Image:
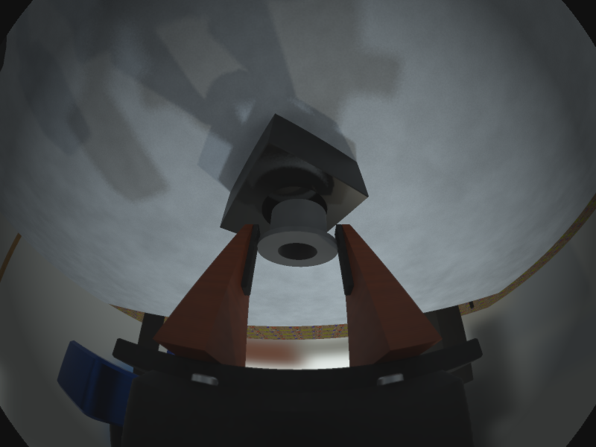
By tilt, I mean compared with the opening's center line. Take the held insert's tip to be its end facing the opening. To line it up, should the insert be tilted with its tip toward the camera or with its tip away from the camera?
Tilt it 7° with its tip away from the camera.
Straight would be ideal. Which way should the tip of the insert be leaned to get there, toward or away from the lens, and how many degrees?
Away from the lens, 7°
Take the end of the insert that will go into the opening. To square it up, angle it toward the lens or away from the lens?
Away from the lens
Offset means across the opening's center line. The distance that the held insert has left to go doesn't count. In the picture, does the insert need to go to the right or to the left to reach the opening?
It needs to go to the left.
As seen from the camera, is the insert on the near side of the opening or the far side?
near
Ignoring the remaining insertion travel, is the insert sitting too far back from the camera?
No.
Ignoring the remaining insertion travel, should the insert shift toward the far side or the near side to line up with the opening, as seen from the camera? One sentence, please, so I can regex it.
It should shift toward the far side.
